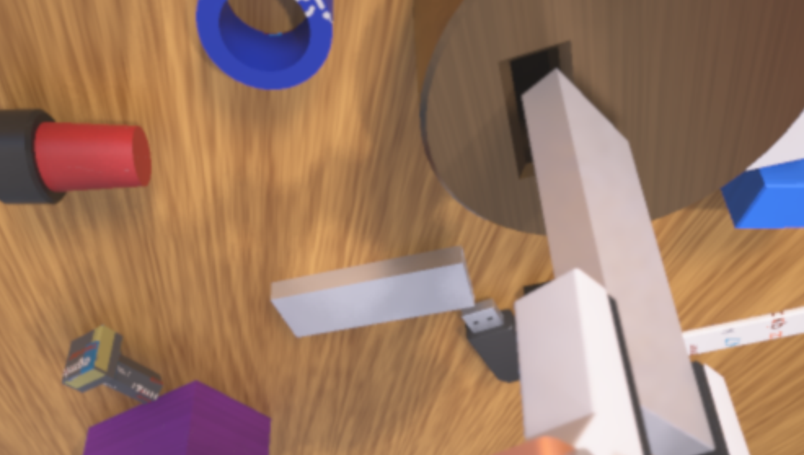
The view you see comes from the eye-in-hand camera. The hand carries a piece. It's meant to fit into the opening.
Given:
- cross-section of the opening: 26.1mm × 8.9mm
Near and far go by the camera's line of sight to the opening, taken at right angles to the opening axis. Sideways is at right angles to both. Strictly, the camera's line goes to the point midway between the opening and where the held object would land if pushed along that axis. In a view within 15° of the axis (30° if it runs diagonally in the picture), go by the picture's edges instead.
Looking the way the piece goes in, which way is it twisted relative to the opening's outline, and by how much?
Counterclockwise, 30°
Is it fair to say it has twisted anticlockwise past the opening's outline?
Yes
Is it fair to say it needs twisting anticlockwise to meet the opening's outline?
No
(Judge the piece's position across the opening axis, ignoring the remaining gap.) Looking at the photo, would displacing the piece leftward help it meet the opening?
Yes
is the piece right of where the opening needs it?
yes
